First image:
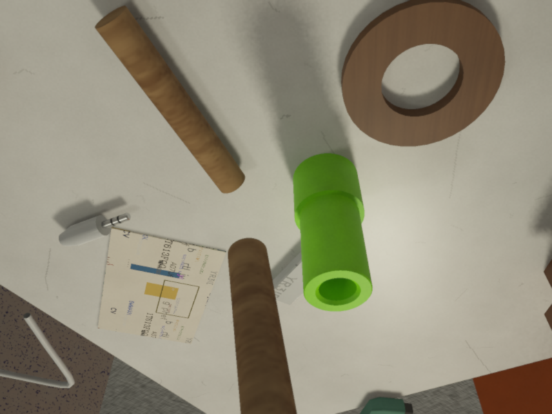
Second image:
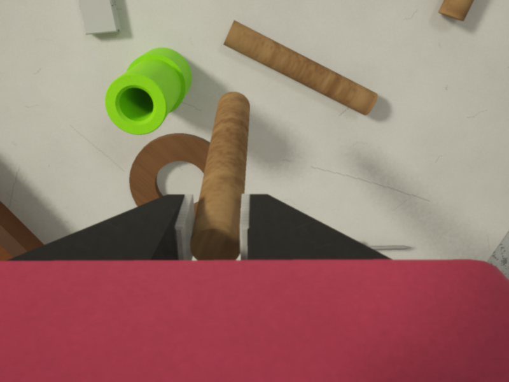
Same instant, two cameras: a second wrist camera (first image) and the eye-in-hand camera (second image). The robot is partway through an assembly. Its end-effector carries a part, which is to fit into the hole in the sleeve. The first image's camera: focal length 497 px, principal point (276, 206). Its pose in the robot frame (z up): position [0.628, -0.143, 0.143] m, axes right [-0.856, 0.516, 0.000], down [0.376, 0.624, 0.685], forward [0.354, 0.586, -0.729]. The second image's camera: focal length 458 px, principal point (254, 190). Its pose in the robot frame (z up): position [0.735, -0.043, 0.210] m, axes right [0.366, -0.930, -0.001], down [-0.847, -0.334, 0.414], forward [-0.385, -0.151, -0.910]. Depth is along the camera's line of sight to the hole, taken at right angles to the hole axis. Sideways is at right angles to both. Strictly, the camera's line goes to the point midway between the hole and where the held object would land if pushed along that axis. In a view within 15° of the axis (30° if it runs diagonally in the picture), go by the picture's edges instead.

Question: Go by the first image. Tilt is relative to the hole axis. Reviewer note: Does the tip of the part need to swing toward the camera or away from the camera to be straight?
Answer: The tip needs to swing 8° toward the camera.
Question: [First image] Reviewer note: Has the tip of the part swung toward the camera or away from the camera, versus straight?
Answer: The tip has swung 8° away from the camera.
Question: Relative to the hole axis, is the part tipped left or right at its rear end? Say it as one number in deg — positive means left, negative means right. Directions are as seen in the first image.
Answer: -8
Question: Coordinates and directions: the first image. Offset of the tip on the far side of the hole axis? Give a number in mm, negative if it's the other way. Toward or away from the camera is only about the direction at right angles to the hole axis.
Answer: -23.6
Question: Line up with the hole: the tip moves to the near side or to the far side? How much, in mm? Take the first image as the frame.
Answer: 23.6 mm to the far side
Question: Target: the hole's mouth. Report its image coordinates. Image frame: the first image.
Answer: (337, 292)
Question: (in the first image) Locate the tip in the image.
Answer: (247, 253)
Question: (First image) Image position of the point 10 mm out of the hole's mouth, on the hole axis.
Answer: (340, 317)
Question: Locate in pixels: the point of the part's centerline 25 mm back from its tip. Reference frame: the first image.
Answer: (255, 315)
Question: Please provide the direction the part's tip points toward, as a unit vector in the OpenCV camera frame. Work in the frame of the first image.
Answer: [-0.13, -0.57, 0.81]
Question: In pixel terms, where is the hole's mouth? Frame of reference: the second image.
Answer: (135, 105)
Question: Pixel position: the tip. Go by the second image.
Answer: (233, 106)
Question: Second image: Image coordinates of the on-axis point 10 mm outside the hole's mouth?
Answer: (129, 112)
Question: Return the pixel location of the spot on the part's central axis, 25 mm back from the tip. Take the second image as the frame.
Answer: (229, 140)
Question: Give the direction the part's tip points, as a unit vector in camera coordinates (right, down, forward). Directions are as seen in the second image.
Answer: [0.02, -0.58, 0.81]
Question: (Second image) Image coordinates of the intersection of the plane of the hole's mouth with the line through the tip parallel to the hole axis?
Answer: (234, 105)
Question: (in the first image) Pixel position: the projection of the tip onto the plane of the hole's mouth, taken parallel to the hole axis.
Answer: (247, 247)
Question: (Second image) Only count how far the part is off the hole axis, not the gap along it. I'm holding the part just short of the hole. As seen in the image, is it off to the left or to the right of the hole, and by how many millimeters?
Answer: To the right, 31.0 mm
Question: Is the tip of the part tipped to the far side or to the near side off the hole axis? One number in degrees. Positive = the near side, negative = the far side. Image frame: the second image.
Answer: 10
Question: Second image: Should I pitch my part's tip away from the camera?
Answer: Yes.
